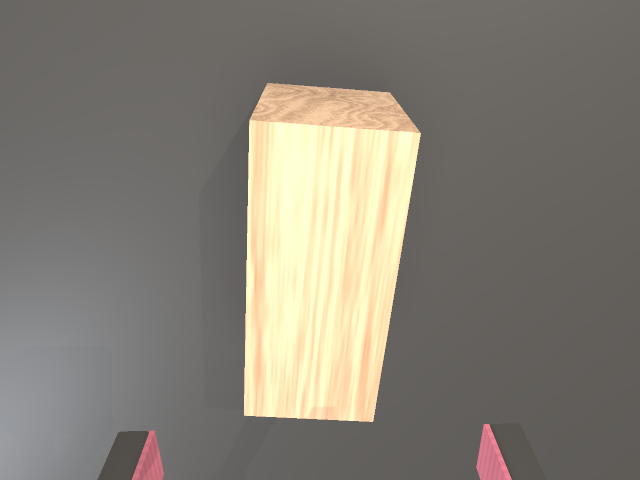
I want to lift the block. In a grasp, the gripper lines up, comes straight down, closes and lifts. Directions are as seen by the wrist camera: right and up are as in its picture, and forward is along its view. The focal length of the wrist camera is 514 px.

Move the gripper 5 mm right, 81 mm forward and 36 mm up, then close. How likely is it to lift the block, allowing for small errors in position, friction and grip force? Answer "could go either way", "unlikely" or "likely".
could go either way

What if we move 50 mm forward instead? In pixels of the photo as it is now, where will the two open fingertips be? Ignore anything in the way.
(204, 392) and (434, 387)

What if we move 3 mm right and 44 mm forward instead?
(210, 397) and (447, 392)

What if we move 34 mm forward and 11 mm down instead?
(194, 443) and (445, 438)
